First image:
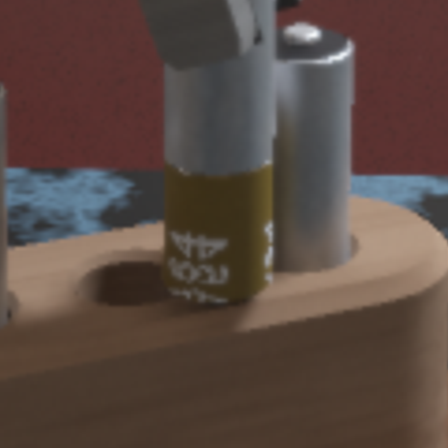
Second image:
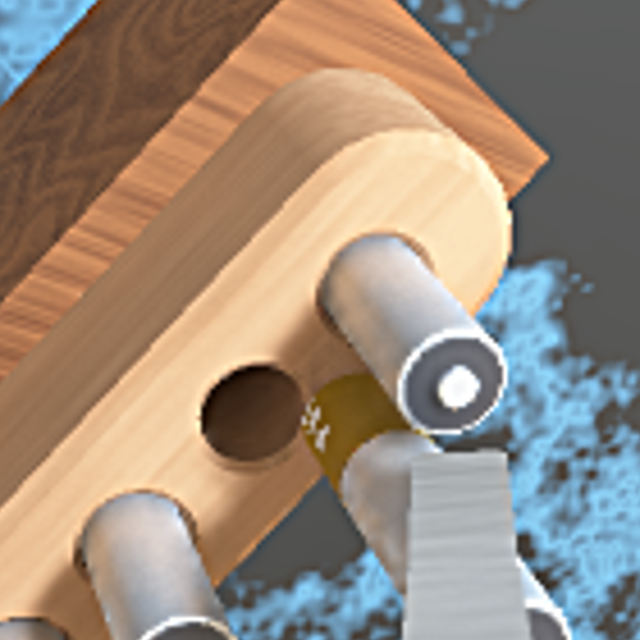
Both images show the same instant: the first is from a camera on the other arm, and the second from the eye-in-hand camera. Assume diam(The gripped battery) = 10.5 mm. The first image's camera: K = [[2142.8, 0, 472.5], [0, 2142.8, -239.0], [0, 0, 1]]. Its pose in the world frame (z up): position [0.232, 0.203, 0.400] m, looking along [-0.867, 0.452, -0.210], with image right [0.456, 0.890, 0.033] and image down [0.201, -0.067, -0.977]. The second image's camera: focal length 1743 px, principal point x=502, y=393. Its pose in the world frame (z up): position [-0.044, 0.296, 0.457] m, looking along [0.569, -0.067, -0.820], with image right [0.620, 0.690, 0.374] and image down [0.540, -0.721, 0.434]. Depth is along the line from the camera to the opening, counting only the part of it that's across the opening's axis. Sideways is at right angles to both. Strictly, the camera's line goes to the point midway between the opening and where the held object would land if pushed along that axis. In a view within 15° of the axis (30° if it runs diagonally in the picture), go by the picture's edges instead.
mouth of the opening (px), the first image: x=131, y=276
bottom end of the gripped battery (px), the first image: x=217, y=281
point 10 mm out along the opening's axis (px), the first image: x=131, y=182
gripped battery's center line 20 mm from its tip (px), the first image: x=219, y=88
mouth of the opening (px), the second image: x=255, y=418
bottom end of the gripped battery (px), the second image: x=351, y=417
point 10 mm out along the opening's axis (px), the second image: x=282, y=464
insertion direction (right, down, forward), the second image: [-0.37, -0.43, 0.82]
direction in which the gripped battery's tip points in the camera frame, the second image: [-0.37, -0.43, 0.82]
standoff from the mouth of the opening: 1.5 mm
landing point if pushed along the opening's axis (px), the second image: x=346, y=411
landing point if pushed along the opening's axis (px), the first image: x=217, y=295
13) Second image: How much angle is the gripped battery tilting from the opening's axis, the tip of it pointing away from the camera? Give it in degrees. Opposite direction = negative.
0
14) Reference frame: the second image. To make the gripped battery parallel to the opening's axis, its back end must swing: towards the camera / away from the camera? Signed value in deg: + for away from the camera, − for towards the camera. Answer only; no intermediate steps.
0
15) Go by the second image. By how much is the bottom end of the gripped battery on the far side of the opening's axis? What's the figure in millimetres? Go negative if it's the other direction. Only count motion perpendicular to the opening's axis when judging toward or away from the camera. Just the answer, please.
5.1
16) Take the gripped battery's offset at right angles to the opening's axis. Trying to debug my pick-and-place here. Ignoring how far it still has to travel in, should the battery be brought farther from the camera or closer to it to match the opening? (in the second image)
Closer
